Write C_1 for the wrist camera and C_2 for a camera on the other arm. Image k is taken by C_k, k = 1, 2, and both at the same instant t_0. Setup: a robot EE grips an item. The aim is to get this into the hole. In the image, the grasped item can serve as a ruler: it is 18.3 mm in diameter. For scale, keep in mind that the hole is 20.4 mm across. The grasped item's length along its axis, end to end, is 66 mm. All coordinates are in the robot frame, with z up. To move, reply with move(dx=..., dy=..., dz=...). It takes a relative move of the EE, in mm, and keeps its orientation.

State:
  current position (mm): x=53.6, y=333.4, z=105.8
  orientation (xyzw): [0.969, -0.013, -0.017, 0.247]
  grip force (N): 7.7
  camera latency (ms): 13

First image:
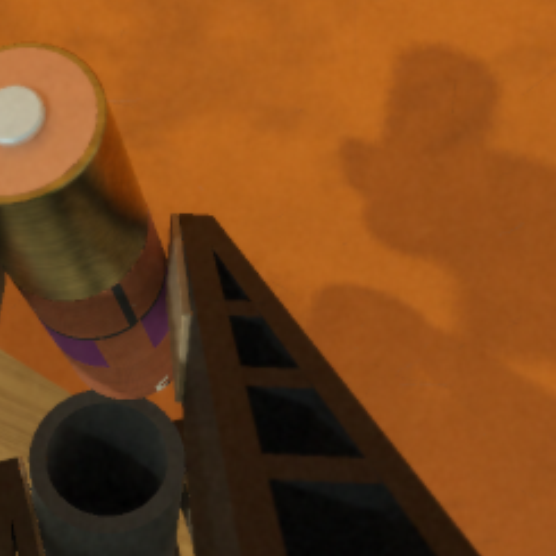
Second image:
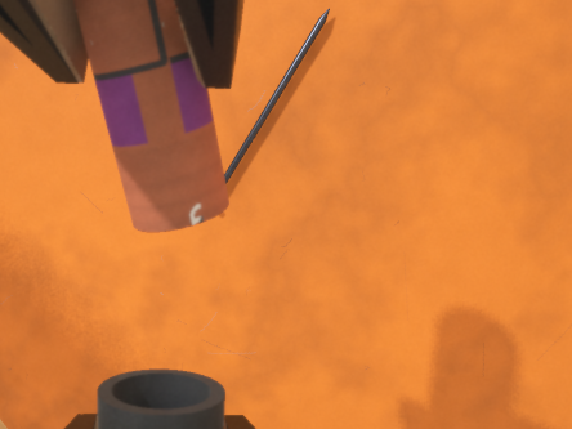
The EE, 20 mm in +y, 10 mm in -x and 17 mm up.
move(dx=-10.0, dy=20.0, dz=17.0)
